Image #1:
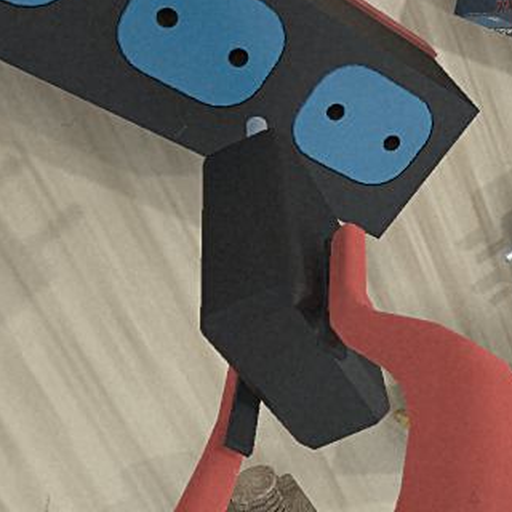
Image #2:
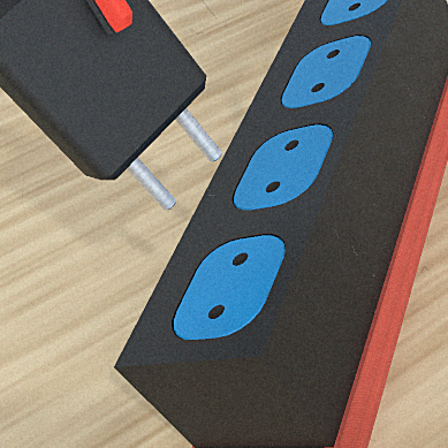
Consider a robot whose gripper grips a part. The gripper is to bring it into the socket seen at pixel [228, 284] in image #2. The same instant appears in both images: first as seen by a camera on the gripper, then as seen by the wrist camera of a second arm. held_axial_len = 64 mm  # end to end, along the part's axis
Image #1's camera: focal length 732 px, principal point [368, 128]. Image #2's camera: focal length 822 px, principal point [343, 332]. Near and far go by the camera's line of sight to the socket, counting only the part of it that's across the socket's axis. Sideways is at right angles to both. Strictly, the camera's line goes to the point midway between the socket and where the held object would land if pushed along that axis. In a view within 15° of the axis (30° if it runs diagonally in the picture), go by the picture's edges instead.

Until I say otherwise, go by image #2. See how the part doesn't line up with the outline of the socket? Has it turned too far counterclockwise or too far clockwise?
clockwise

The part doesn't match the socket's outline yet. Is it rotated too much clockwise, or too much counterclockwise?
It's rotated too much clockwise.

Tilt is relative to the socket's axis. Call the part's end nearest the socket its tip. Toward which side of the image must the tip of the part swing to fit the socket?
Left

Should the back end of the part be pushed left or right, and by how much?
Right, 5°

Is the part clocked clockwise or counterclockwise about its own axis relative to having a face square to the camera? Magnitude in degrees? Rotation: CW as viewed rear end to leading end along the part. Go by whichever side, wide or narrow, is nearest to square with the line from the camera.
Counterclockwise, 15°

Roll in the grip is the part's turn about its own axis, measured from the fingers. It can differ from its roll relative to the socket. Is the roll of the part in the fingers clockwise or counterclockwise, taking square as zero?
Clockwise

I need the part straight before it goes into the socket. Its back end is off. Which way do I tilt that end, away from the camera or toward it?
Toward the camera.

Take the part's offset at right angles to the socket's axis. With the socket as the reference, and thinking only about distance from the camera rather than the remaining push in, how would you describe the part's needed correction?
Closer to the camera

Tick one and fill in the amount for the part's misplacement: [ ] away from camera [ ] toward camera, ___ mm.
Away from camera, 24.9 mm
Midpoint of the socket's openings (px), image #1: [364, 127]
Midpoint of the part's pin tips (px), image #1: [275, 153]
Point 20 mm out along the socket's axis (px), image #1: [385, 165]
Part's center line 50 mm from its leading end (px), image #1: [295, 316]
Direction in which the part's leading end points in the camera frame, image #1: [-0.18, -0.54, 0.82]
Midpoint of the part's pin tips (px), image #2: [193, 181]
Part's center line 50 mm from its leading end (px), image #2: [63, 30]
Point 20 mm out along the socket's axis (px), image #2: [187, 232]
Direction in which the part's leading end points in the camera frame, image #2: [0.52, 0.62, 0.59]
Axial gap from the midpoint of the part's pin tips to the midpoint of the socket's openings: 17.7 mm
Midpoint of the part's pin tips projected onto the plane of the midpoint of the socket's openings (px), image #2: [226, 226]
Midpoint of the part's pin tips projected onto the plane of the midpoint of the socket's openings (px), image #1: [265, 119]
